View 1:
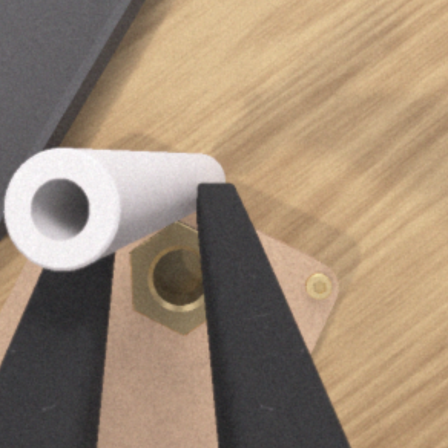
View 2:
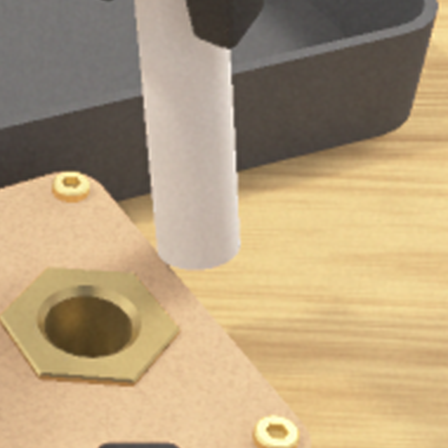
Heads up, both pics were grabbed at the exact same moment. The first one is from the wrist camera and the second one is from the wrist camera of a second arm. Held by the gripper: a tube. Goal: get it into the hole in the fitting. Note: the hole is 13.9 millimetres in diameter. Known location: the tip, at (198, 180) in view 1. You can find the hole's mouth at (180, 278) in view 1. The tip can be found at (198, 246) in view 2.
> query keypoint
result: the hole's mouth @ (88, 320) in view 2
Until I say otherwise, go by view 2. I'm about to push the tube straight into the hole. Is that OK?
Not yet. Swing the tube's tail end 10 deg right and 6 deg closer to the camera, pivoting on its tip. Move the tube 15.6 mm left and 19.1 mm closer to the camera. Then push it straight in.
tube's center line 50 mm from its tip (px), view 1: (157, 188)
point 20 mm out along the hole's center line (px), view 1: (183, 294)
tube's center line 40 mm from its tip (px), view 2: (182, 26)
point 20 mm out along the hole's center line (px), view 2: (98, 224)
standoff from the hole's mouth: 1.5 mm
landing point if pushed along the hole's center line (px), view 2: (197, 253)
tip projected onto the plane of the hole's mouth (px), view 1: (198, 180)

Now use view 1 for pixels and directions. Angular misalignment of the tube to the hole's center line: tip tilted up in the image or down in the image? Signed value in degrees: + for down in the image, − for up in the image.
0

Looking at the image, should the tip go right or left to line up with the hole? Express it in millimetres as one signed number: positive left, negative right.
4.5

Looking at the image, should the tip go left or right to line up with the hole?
left
